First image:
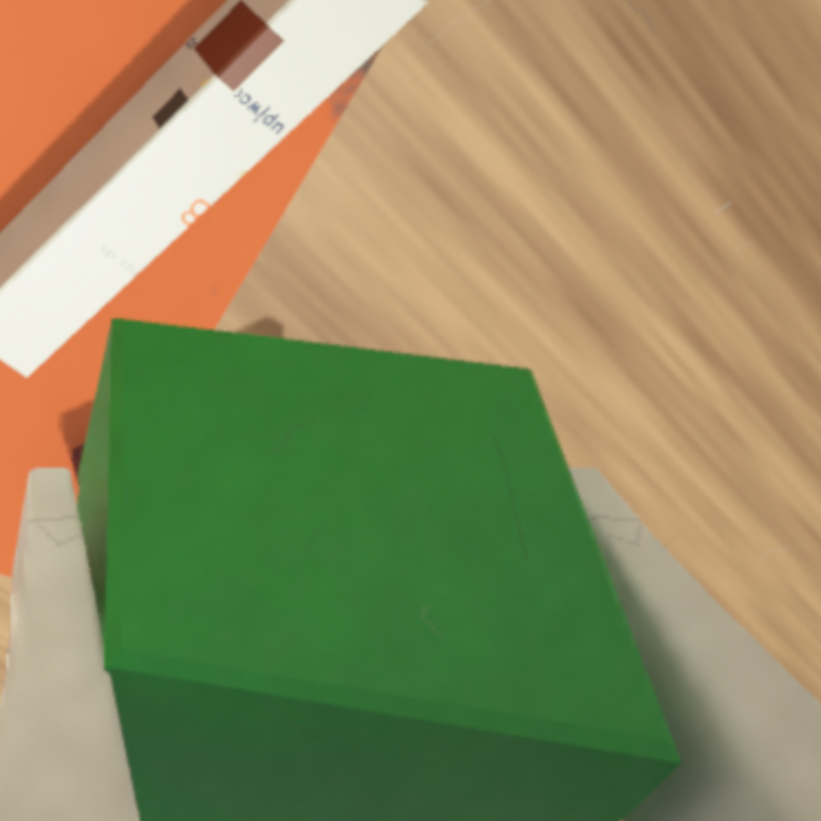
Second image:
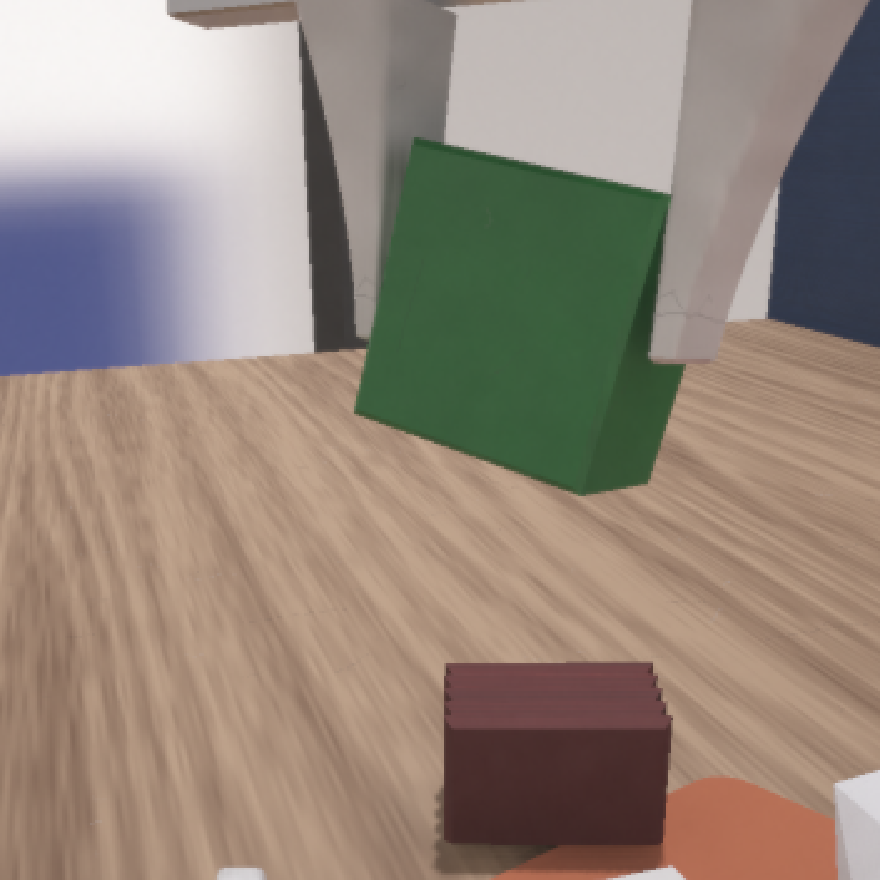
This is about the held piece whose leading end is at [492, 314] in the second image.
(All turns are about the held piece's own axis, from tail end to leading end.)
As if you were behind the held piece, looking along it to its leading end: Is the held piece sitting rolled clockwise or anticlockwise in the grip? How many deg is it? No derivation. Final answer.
anticlockwise, 11.0 degrees
